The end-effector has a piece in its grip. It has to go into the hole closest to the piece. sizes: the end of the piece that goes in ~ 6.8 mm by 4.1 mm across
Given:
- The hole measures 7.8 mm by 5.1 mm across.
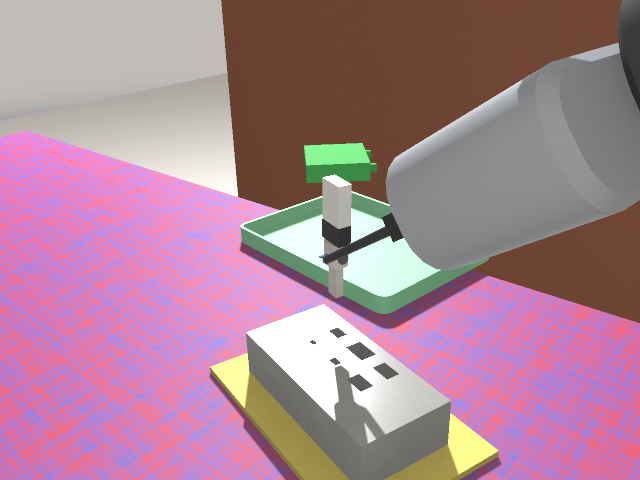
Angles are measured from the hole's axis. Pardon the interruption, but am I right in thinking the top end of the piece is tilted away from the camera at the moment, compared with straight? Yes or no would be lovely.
No
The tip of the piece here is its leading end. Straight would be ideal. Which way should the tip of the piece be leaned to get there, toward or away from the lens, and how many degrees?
Toward the lens, 2°
